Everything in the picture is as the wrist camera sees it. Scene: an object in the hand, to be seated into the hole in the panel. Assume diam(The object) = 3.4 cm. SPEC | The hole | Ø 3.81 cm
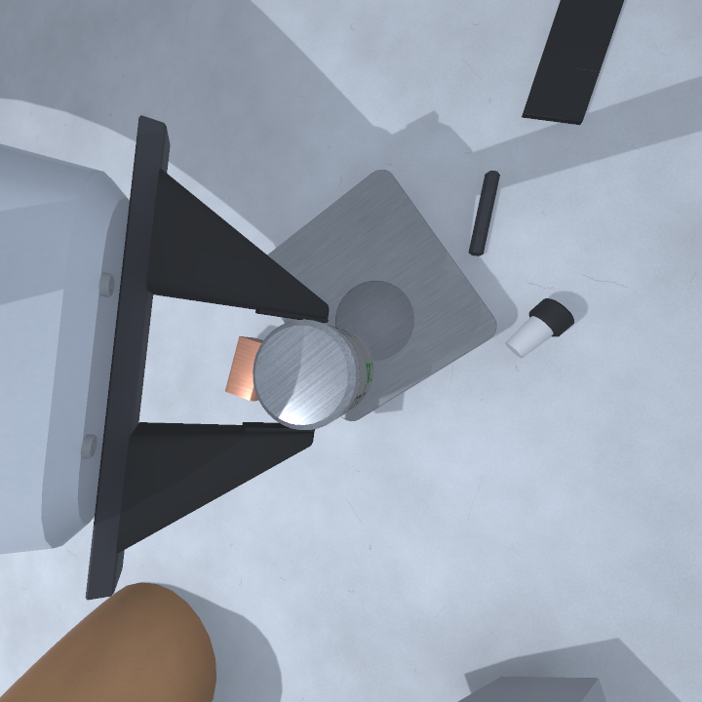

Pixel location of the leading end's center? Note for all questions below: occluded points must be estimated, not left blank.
(333, 370)
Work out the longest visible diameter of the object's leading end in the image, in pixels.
74
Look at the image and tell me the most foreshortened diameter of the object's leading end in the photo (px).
70
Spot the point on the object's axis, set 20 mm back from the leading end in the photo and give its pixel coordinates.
(316, 372)
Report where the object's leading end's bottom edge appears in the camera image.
(333, 407)
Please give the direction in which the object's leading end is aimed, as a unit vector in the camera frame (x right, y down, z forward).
[0.24, 0.02, 0.97]
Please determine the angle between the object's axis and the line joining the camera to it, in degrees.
17
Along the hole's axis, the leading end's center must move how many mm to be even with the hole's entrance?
Unclear when looking along the axis: roughly 16 to 33 mm. A side view would help.
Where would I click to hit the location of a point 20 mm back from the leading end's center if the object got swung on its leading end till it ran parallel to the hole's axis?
(316, 372)
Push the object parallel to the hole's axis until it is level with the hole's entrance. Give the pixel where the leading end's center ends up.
(349, 368)
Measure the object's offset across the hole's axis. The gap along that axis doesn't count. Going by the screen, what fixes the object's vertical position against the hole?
Bring it higher
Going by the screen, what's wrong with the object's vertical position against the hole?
It's low
